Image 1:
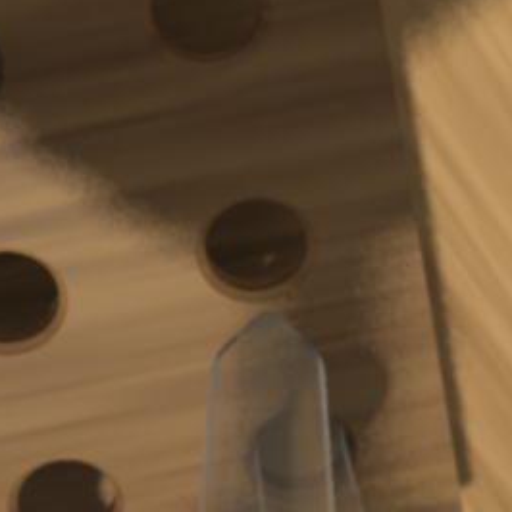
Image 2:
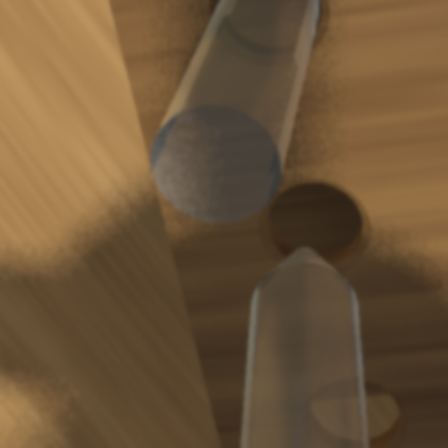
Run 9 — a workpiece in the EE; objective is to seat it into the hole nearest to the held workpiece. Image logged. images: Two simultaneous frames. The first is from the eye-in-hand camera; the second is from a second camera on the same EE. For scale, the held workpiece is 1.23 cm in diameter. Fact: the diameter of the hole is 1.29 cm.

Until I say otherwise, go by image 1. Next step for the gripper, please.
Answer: Tilt the workpiece's rear end 5° right, pivoting on its tip. Move the workpiece 2.9 mm closer to the camera. Then guide it straight in.
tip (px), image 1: x=267, y=321
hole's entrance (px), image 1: x=256, y=249
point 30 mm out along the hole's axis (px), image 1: x=282, y=391
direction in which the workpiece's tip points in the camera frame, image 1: [0.00, -0.34, 0.94]
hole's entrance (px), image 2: x=314, y=229
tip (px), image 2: x=304, y=258
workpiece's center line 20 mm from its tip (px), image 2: x=304, y=357
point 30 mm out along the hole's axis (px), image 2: x=290, y=369
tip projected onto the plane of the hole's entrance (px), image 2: x=313, y=209
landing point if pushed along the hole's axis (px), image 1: x=258, y=270
